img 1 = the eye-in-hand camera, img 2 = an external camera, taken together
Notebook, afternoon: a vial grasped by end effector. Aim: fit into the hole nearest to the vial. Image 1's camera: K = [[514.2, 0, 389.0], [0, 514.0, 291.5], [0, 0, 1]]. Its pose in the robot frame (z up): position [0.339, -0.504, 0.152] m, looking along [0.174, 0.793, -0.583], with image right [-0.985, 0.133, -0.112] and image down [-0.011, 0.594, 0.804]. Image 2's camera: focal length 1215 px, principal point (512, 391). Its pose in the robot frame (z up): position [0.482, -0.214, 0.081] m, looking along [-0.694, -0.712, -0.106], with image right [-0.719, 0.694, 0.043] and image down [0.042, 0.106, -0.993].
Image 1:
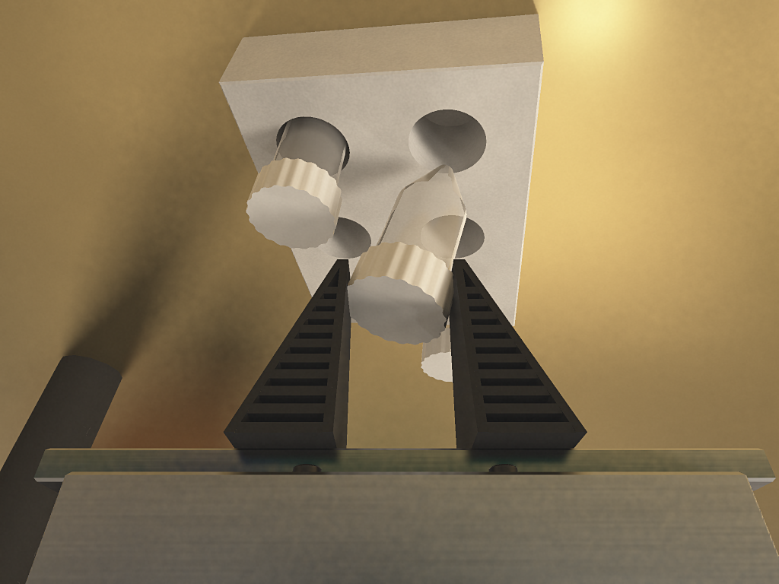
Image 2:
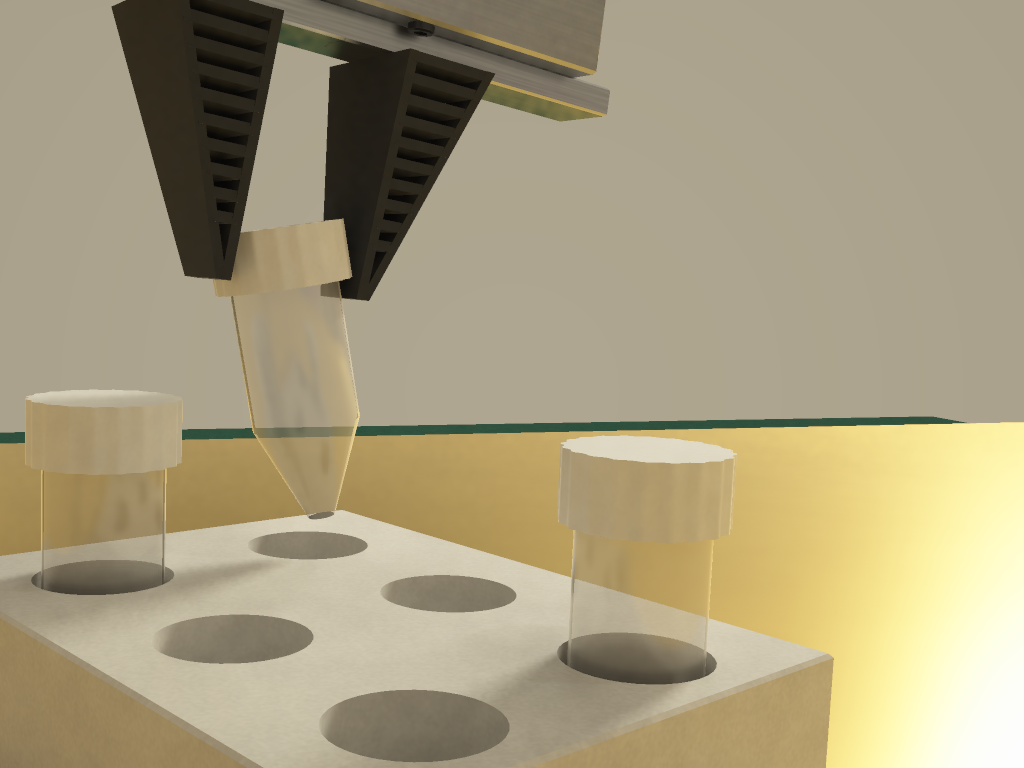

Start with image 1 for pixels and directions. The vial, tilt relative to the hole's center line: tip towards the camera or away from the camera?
away
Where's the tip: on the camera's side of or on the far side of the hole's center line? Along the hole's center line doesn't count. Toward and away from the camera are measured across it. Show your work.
Image 1: tip at (444, 171), hole at (446, 143)
Image 2: tip at (321, 515), hole at (307, 544)
Let g be the gap along the axis, d the offset away from image 1's camera, and s the offset to the right in image 1
s ≈ 0.0 mm
In image 1 it looks 8.1 mm out along the axis: 0.61 g + 0.79 d = 8.1
In image 2 it looks 5.5 mm out along the axis: 0.97 g - 0.2 d + 0.11 s = 5.5
Solving: g = 6.7 mm, d = 5.1 mm
Final answer: far side
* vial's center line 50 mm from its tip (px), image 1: (399, 297)
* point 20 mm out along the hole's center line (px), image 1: (443, 189)
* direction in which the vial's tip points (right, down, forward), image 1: [0.28, -0.74, 0.61]
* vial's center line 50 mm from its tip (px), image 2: (279, 253)
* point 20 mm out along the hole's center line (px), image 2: (310, 442)
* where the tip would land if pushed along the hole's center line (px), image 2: (320, 550)
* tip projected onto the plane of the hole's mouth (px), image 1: (445, 156)
